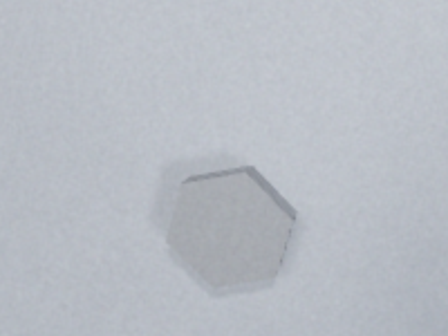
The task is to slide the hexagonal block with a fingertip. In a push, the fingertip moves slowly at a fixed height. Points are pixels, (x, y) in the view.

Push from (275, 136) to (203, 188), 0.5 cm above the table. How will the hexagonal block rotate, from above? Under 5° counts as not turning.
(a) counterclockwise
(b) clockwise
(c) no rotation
a
